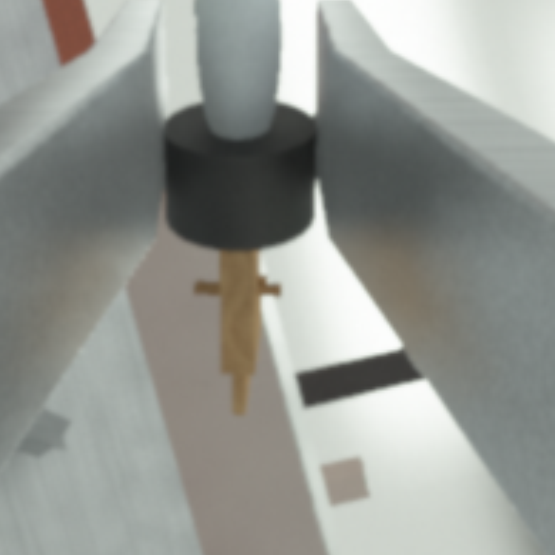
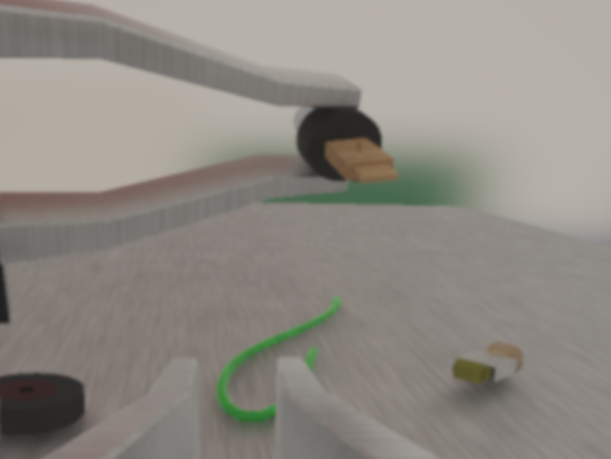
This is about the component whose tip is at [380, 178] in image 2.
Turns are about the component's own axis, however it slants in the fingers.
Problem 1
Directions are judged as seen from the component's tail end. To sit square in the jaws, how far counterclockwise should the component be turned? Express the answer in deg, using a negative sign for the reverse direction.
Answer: 5.0
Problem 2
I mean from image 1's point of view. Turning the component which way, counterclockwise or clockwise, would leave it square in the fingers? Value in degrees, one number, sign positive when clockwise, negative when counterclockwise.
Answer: -5.0
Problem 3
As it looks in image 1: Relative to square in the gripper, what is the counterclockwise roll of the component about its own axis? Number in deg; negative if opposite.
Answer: -5.0
